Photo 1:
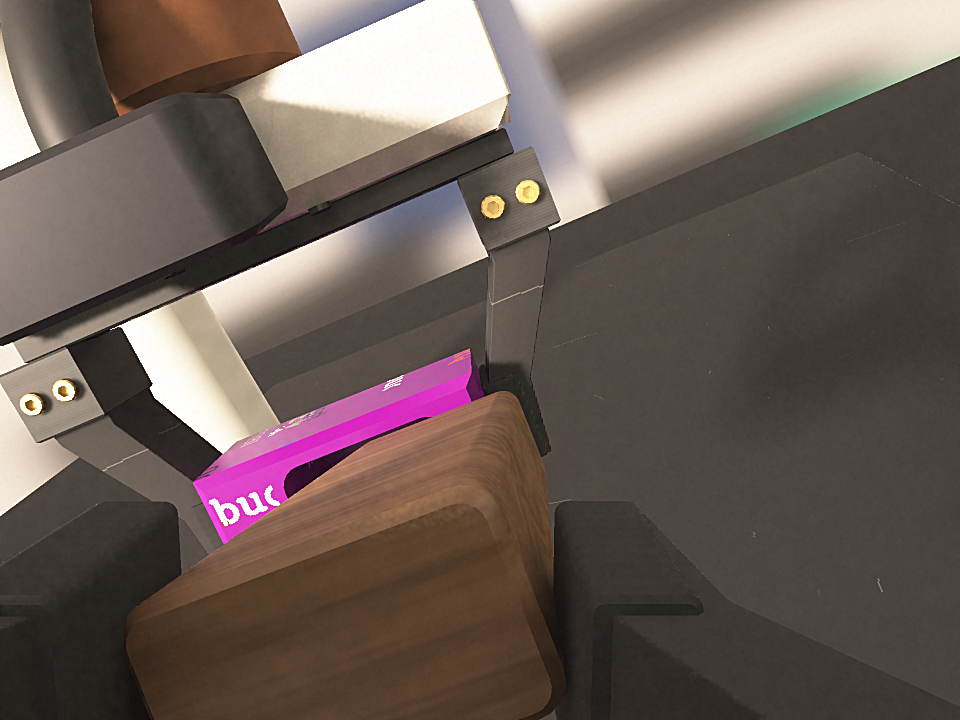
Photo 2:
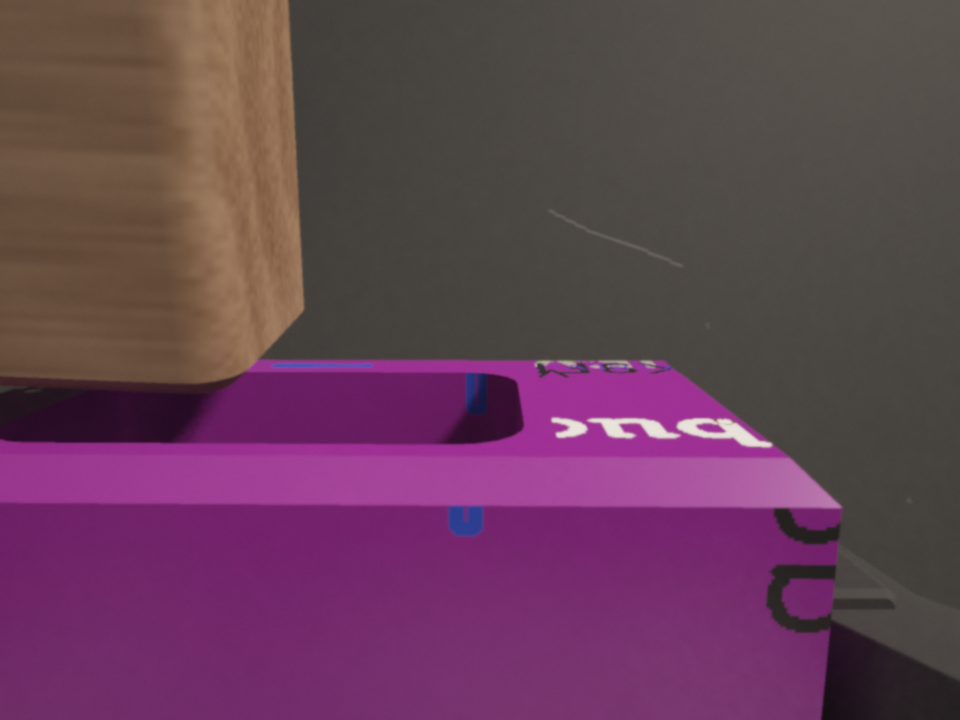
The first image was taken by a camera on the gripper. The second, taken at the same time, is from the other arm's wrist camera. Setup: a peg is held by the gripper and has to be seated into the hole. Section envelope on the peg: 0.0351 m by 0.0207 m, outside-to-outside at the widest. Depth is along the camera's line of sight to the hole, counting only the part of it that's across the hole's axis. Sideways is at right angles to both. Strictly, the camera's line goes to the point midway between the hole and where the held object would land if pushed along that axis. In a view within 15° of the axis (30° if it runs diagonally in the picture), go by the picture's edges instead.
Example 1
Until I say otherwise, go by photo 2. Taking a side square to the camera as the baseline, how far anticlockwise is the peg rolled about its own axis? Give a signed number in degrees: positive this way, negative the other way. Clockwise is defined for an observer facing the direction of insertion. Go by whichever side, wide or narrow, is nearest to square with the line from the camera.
-33
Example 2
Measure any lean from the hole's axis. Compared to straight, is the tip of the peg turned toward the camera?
No
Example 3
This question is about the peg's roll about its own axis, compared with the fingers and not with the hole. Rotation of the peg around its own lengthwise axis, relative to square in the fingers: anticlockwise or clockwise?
anticlockwise
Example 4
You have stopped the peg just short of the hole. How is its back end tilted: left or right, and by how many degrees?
Left, 2°
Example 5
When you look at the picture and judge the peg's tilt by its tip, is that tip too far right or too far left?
The tip is too far right.
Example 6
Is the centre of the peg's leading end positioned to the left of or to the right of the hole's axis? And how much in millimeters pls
left, 16.7 mm
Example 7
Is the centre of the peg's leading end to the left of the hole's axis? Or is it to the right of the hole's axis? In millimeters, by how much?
left, 16.7 mm
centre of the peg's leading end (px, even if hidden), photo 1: (452, 462)
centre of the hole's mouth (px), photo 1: (379, 490)
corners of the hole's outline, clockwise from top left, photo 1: (276, 474), (439, 410), (480, 506), (321, 568)
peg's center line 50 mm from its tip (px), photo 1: (411, 534)
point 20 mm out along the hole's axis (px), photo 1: (367, 530)
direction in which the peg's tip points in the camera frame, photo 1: [0.07, -0.05, 1.00]
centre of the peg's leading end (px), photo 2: (59, 341)
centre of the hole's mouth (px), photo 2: (290, 400)
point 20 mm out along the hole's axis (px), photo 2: (277, 147)
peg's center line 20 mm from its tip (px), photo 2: (10, 67)
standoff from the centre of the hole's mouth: 5.2 mm
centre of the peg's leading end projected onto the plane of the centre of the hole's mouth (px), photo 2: (66, 404)
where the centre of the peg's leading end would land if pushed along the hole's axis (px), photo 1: (452, 454)
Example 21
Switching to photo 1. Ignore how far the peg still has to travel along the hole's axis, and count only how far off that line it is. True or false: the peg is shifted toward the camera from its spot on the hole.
True
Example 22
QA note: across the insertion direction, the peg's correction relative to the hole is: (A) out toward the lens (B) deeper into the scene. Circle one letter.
B
